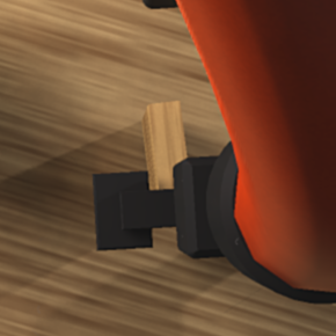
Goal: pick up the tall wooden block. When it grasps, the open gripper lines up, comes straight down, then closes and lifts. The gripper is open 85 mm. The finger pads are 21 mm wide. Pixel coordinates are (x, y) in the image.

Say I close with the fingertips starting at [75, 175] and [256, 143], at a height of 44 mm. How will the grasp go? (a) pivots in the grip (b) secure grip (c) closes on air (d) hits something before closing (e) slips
b
